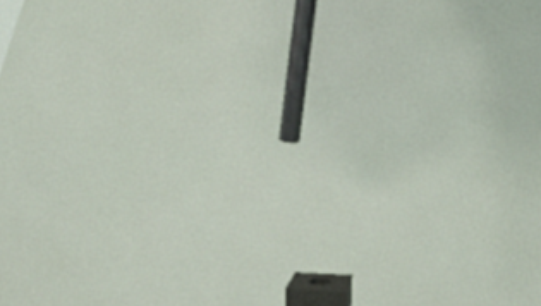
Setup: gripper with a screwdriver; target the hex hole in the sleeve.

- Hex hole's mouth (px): x=319, y=281
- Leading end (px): x=288, y=141
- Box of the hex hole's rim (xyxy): [308, 278, 331, 284]
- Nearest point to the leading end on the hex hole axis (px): x=320, y=144
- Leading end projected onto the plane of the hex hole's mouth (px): x=288, y=274
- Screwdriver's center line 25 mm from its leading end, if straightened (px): x=289, y=9

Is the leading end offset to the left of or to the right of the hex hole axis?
Left

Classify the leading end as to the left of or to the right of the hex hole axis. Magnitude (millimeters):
Left, 5.9 mm

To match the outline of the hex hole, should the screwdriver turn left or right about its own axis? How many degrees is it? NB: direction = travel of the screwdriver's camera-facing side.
Hard to tell from this view: probably between 13° left and 24° right. I'd look again from closer, or from another side.

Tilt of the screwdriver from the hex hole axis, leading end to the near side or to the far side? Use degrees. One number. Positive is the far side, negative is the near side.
3

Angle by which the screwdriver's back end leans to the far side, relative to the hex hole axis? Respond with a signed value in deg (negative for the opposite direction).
-3

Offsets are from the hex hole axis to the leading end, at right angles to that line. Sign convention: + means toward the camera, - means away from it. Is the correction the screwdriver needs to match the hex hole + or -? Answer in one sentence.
The correction is +.

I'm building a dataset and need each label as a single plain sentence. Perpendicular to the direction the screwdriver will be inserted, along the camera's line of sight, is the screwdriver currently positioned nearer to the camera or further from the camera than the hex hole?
It is positioned further from the camera.

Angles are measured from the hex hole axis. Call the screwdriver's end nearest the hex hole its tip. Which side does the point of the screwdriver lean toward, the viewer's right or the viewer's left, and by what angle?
The viewer's left, 7°

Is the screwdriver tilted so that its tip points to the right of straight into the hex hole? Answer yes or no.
no
